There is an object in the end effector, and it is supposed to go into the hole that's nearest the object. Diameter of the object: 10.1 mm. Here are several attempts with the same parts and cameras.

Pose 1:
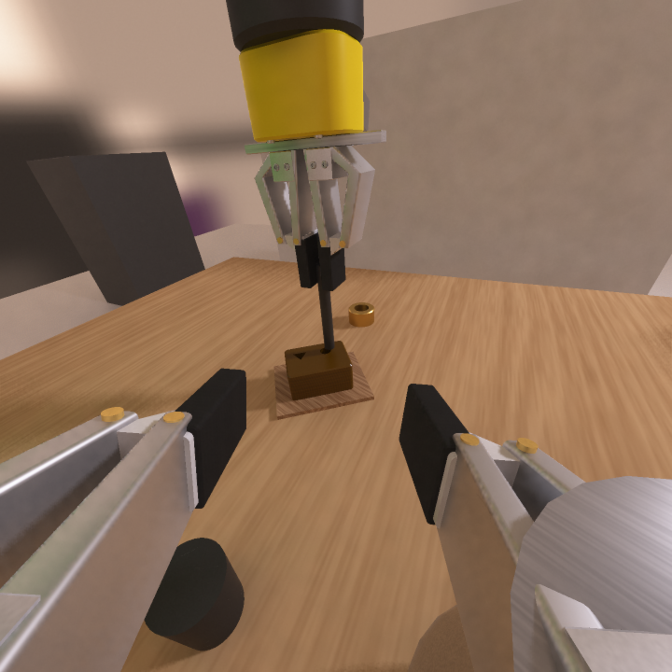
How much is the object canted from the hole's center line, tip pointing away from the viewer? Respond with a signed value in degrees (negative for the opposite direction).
0.1

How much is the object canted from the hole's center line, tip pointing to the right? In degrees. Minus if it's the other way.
-0.2

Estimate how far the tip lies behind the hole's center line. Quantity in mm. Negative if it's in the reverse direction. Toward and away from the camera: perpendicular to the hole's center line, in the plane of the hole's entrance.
-0.6

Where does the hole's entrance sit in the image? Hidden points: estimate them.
x=325, y=350

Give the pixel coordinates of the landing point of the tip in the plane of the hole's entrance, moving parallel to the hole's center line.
x=330, y=350

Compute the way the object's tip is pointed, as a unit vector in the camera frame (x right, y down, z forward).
[0.06, 0.82, 0.57]

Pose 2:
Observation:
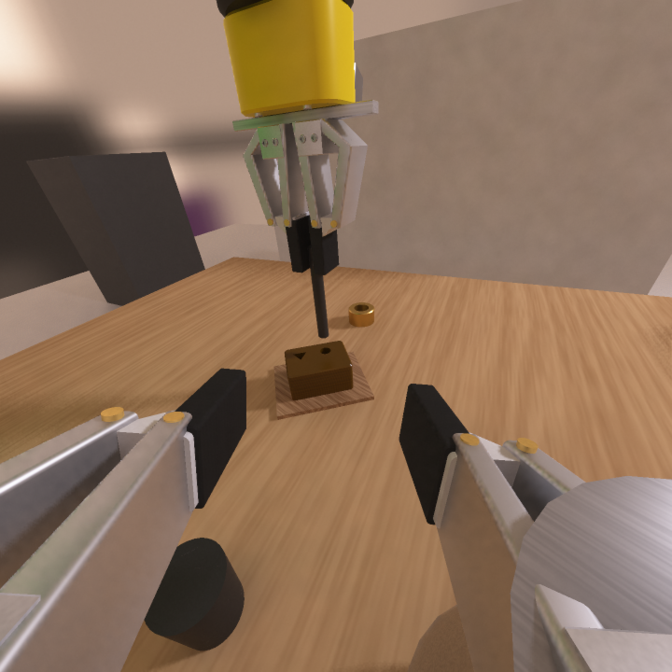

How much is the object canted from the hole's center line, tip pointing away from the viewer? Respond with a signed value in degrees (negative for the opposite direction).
0.0

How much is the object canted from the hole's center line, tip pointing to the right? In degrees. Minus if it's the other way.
0.0

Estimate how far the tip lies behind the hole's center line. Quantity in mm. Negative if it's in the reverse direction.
0.0

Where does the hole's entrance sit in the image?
x=325, y=350

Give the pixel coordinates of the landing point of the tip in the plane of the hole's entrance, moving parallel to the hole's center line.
x=325, y=350

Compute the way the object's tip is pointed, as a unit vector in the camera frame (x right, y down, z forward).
[0.07, 0.82, 0.57]
